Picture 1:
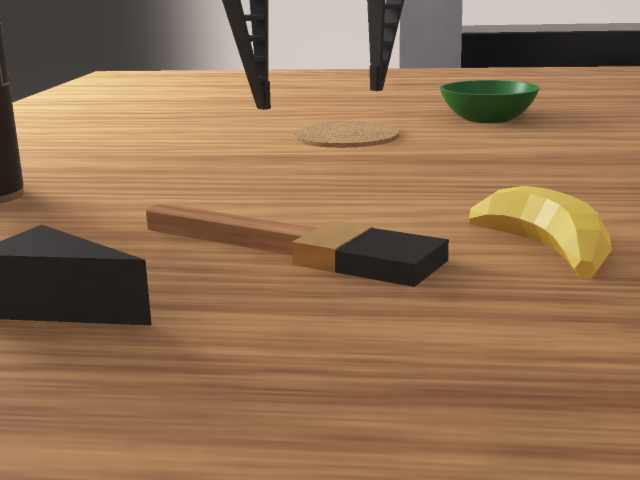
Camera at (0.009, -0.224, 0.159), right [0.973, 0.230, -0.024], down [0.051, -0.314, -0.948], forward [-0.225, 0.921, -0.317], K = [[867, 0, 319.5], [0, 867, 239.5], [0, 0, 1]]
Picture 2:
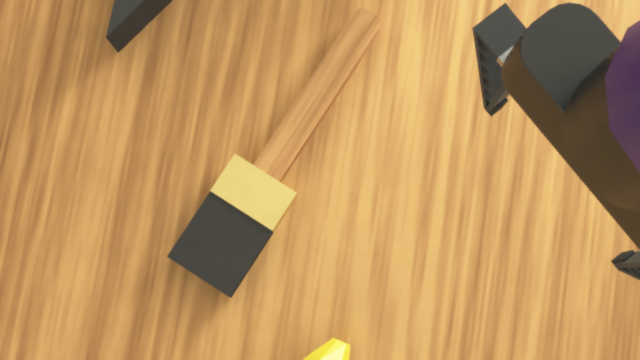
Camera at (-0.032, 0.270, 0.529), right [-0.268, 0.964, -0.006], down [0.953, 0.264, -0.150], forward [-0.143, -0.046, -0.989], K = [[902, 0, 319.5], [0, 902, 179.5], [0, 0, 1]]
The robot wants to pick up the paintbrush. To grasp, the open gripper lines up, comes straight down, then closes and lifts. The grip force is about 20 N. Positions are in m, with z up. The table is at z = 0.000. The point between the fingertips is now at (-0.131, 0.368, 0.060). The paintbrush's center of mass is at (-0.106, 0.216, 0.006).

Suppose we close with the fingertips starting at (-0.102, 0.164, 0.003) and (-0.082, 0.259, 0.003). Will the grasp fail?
No
